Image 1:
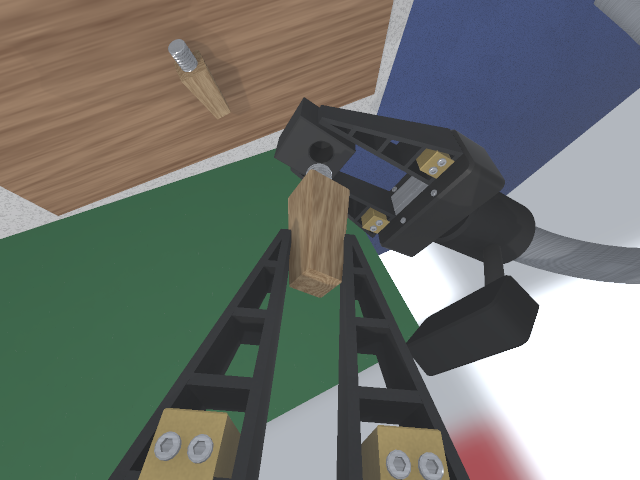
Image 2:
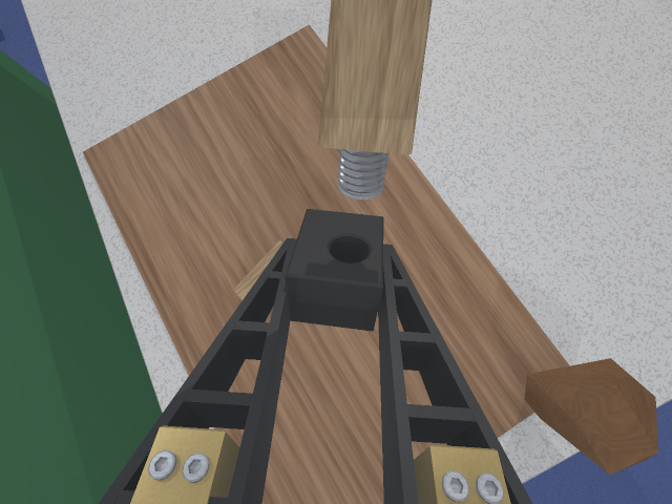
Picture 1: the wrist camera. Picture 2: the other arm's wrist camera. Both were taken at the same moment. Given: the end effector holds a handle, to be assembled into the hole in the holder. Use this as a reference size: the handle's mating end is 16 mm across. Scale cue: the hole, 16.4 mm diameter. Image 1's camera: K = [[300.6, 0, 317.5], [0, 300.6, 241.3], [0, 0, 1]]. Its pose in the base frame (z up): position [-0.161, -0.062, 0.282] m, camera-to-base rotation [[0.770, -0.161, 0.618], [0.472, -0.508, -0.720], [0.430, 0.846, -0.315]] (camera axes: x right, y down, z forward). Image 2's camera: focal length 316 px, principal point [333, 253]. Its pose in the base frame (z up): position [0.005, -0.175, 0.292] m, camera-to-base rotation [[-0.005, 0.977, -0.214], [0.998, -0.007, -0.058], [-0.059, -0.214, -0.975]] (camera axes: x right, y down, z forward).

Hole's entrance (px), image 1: [321, 153]
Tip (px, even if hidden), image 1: [319, 173]
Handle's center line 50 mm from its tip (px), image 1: [316, 234]
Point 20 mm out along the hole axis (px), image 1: [320, 170]
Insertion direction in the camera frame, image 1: [0.05, -0.74, 0.67]
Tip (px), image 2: [360, 187]
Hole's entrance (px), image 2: [349, 247]
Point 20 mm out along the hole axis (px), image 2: [353, 206]
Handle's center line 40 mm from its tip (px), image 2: [375, 55]
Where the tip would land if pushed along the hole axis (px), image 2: [353, 245]
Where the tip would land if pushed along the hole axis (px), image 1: [320, 150]
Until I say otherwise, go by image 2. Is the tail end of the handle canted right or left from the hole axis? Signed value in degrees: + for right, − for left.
0
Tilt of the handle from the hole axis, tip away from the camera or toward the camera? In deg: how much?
Away, 2°
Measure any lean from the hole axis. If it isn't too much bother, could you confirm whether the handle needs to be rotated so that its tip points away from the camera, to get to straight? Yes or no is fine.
No
